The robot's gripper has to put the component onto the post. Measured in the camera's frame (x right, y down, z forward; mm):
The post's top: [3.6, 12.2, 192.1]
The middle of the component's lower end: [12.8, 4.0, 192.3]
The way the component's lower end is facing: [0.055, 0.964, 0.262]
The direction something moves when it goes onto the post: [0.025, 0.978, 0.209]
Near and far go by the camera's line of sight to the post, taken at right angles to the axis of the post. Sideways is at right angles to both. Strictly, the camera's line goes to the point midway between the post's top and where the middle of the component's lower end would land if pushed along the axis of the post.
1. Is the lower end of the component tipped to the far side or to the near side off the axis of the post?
Far side
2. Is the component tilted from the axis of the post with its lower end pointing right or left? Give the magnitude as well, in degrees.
Right, 2°
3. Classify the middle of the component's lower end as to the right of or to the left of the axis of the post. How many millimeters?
Right, 9.3 mm
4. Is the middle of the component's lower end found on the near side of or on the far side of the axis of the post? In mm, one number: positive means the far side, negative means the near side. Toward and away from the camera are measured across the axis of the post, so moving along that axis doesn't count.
2.2
